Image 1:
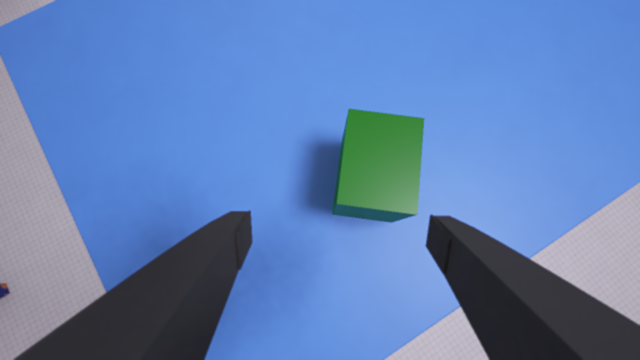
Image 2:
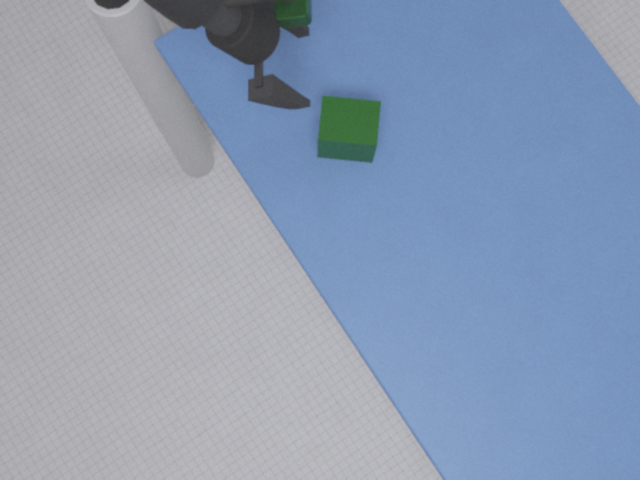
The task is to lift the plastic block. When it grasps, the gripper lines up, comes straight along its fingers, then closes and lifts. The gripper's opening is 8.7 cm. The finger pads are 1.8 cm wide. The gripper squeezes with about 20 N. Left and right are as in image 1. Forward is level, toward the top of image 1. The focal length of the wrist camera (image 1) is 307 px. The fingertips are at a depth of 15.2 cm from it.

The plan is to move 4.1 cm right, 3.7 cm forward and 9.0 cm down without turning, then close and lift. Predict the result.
It's held firmly, and lifts cleanly.

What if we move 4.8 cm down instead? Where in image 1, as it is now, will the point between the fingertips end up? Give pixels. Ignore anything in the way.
[334, 232]

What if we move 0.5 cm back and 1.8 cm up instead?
[342, 238]

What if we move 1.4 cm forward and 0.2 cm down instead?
[339, 201]

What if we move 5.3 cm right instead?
[447, 228]

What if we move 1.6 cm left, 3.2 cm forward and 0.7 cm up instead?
[307, 161]

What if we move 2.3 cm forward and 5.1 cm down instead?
[334, 198]

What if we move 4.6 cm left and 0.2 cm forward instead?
[247, 224]

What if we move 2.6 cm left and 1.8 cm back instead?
[286, 265]
